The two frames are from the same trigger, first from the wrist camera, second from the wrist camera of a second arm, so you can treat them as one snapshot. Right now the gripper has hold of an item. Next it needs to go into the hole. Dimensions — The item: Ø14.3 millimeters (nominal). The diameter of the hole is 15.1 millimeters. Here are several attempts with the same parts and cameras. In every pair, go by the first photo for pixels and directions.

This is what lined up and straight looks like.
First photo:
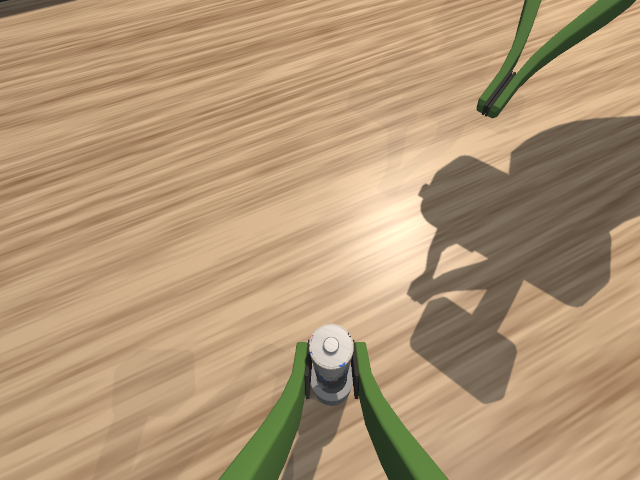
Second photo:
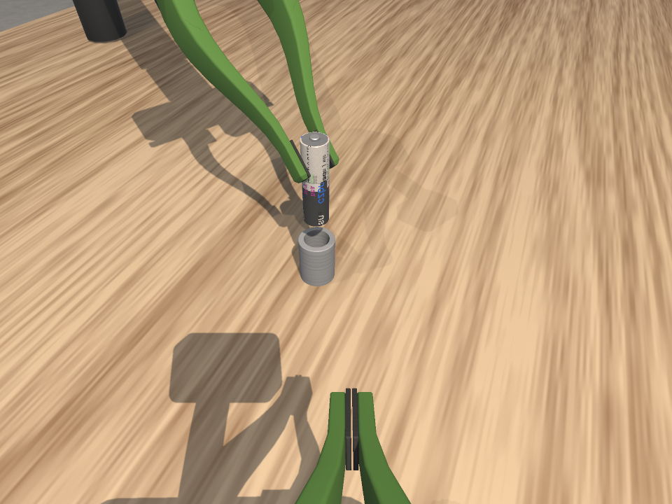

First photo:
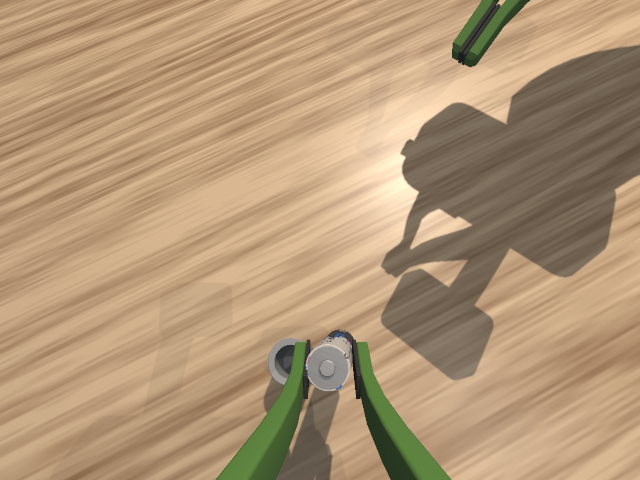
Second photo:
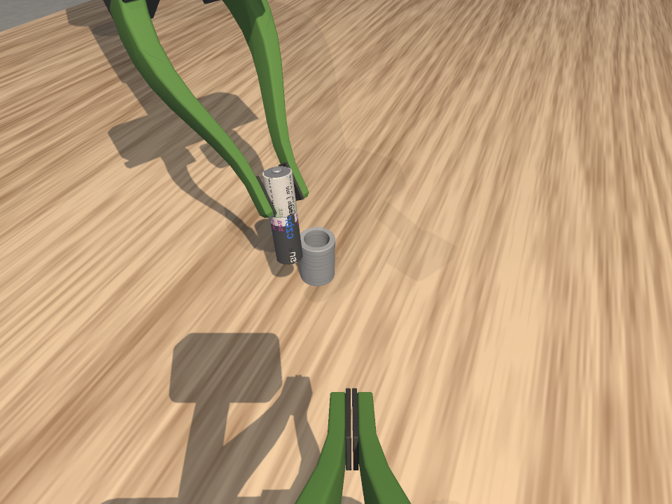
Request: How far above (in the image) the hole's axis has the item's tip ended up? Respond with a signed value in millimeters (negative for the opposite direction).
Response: 7
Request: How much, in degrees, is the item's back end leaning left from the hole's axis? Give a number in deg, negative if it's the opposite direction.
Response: 3
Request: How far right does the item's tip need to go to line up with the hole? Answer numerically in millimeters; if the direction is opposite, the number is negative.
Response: -24
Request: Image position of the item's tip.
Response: (340,345)
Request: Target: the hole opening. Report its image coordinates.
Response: (290,361)

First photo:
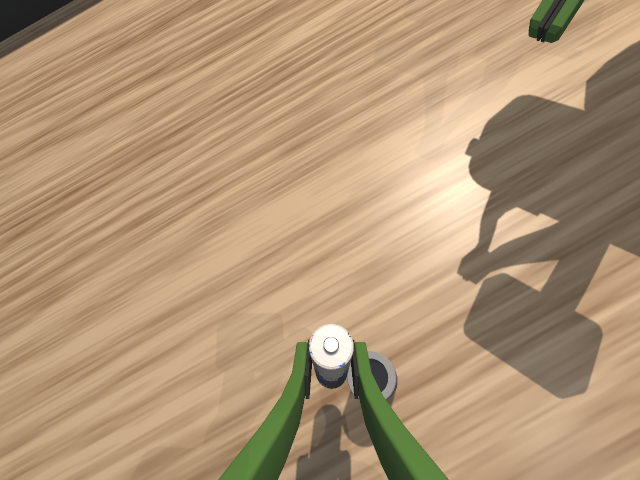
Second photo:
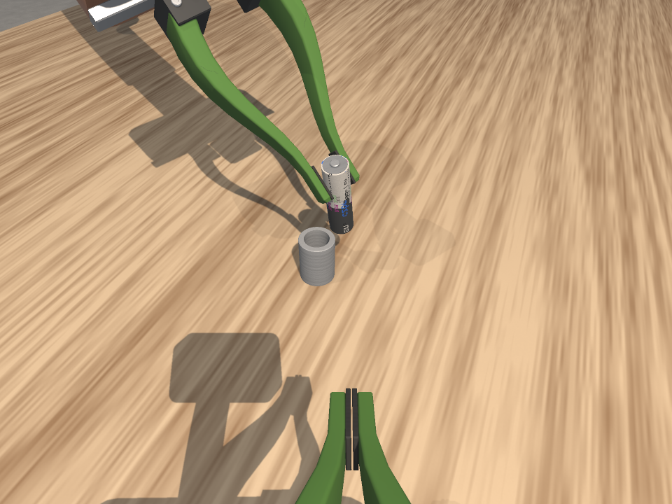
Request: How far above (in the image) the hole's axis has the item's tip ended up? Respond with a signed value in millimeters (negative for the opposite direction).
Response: 2
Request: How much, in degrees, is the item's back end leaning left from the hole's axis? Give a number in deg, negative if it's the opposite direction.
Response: -12
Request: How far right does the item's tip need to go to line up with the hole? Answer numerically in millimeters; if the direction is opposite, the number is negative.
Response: 17
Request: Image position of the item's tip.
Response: (331,371)
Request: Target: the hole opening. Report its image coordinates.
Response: (370,376)
